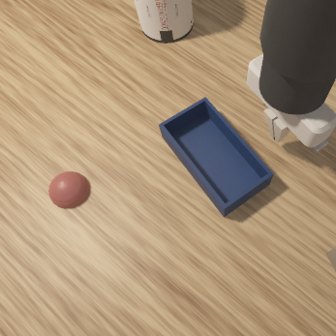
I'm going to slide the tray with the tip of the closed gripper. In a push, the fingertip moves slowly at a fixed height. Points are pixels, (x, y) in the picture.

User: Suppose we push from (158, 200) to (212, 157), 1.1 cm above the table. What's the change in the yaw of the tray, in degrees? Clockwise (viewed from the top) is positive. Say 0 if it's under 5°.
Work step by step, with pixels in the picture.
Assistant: In the picture, it goes mostly right.
The center of mass is at (214, 156).
The push's line passes through the center of mass.
Pushing right, through the center of mass, slides it with almost no turn.
Answer: 0
